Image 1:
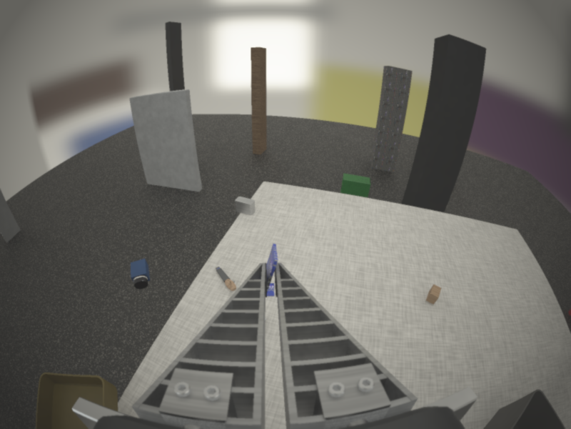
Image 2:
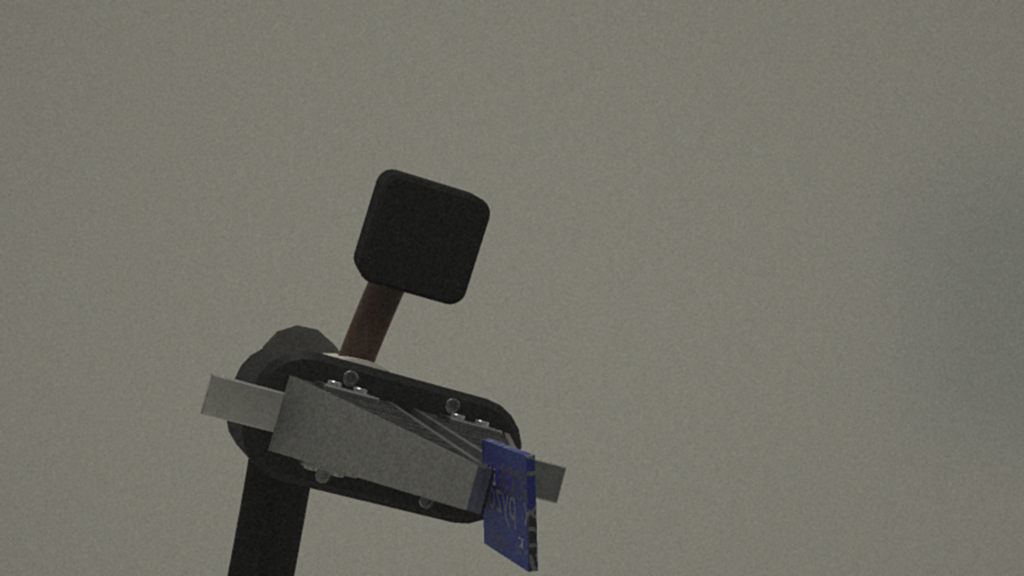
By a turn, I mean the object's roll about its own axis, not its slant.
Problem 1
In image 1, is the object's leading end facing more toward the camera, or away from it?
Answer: away
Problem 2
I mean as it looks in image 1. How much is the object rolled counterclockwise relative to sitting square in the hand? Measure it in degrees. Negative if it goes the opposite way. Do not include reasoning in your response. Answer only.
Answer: -18
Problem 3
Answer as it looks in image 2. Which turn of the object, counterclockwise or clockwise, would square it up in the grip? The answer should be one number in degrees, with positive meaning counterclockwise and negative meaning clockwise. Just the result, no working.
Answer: -18
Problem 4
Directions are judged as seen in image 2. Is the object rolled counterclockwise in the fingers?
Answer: yes
